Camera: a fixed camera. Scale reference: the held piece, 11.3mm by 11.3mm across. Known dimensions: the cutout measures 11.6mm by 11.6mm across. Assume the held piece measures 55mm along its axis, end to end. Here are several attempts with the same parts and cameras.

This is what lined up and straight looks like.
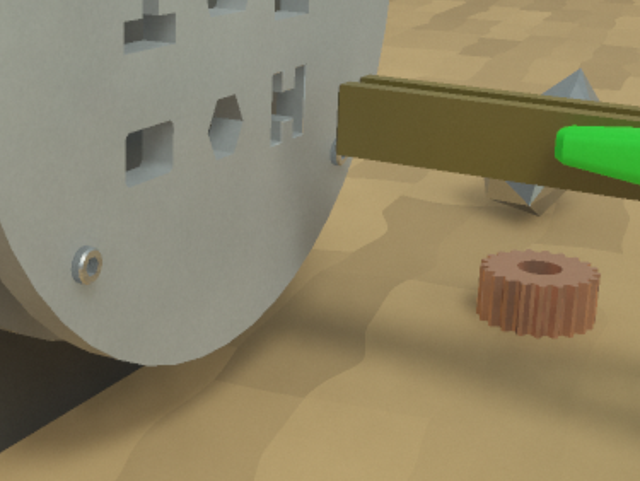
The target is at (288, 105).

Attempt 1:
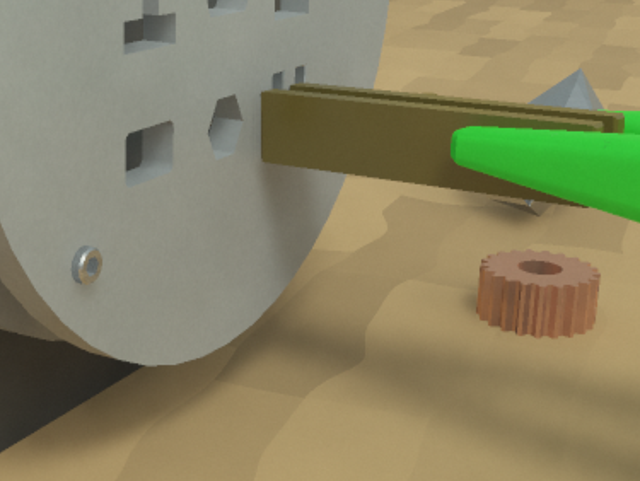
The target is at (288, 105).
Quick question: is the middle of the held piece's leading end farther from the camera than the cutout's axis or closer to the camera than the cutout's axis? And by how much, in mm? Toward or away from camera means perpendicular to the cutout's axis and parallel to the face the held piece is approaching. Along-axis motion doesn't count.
5 mm closer
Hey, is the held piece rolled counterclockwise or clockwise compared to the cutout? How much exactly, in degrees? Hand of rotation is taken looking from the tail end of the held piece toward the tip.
0°
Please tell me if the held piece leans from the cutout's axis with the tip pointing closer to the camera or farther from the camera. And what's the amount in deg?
8° farther
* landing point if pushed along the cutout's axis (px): (273, 120)
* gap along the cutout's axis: 1 mm

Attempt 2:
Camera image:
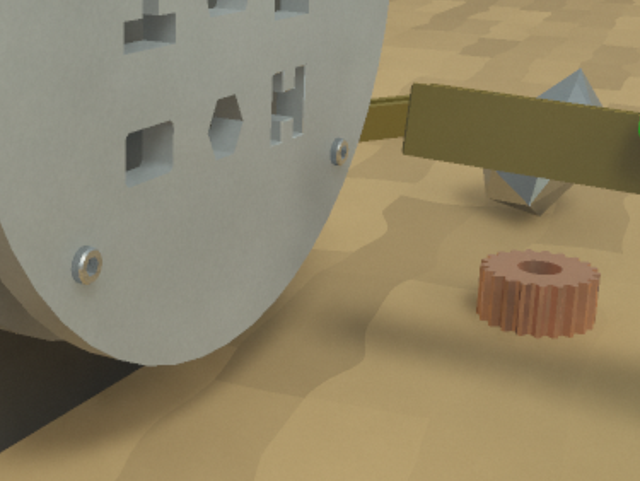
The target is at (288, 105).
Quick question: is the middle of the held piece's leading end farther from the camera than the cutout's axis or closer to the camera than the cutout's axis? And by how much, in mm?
4 mm farther
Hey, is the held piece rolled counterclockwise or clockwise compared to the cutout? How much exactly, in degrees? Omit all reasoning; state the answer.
9° clockwise
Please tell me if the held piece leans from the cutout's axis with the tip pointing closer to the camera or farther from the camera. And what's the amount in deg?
1° closer
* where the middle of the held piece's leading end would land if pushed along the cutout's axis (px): (300, 102)
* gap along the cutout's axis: 21 mm

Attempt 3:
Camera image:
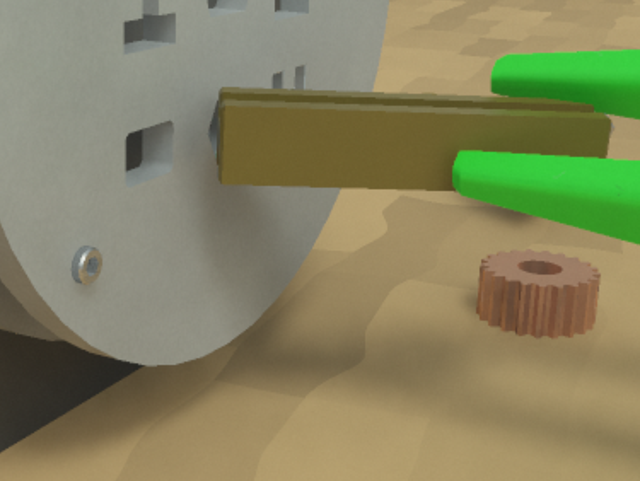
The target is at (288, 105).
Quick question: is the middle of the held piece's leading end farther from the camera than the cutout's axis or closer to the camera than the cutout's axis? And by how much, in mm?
30 mm closer
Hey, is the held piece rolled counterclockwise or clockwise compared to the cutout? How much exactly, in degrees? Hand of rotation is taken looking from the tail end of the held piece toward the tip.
2° counterclockwise
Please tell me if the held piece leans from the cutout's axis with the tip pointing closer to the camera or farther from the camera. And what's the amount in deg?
32° closer
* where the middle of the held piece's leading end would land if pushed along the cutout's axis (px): (191, 130)
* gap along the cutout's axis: 5 mm

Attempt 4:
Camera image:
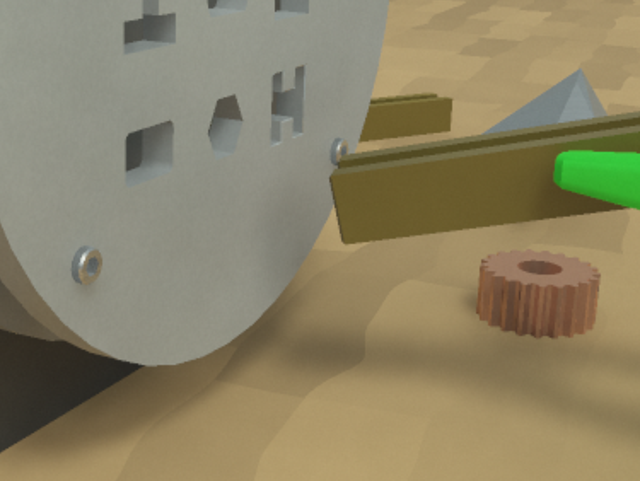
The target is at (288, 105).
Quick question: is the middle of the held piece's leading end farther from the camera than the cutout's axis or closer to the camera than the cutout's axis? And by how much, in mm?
4 mm closer
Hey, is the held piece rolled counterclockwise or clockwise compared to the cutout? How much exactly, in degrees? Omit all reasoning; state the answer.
5° counterclockwise
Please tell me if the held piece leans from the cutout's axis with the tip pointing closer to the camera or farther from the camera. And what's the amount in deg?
12° closer
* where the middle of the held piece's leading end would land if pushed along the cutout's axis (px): (264, 186)
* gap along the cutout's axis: 14 mm

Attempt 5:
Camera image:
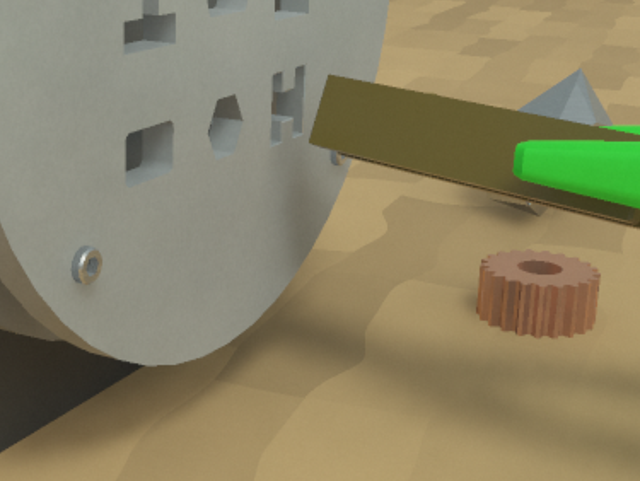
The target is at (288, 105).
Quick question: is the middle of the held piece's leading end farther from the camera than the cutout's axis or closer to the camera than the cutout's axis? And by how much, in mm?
1 mm closer
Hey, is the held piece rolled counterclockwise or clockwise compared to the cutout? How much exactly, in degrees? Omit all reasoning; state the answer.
21° clockwise
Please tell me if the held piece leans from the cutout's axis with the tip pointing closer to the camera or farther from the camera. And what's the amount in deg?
13° farther
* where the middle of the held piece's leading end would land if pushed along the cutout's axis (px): (284, 109)
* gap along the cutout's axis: 9 mm

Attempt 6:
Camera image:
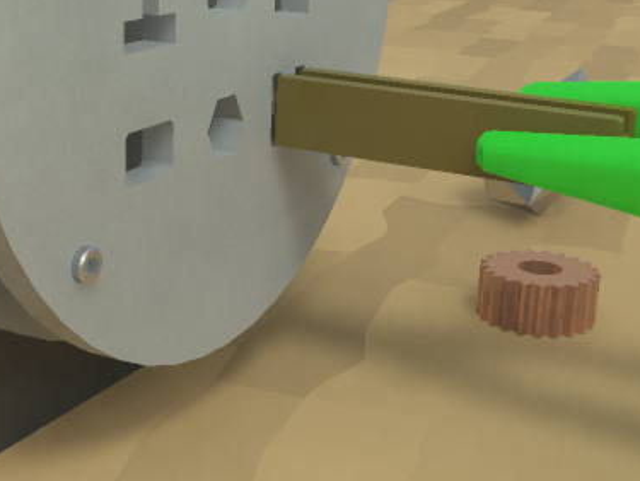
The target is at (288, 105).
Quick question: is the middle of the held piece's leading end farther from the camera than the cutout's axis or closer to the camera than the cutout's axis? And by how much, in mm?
0 mm
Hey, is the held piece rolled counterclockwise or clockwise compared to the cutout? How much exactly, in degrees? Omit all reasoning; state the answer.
0°
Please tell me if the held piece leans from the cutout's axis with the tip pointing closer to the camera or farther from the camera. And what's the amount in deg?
0°
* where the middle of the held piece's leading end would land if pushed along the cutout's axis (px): (288, 105)
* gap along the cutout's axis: 0 mm

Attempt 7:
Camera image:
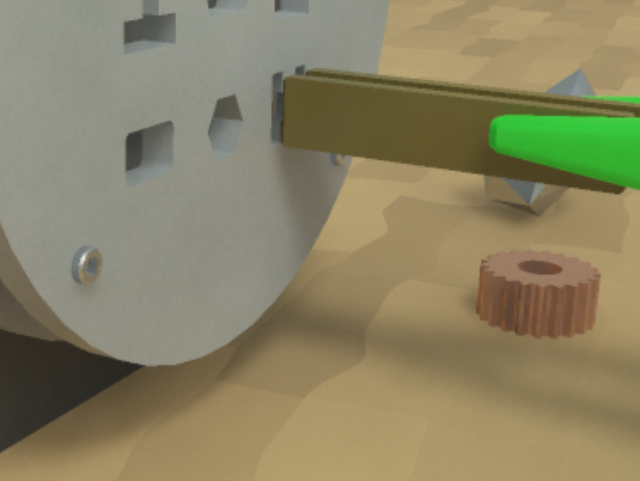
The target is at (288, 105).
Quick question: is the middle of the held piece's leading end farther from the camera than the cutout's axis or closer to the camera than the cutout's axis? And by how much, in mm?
0 mm
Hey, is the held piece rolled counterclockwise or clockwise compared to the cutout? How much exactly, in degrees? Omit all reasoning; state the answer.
0°
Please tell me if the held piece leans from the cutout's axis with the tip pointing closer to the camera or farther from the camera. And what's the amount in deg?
0°
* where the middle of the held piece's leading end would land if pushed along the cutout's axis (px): (289, 104)
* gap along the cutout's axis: 2 mm
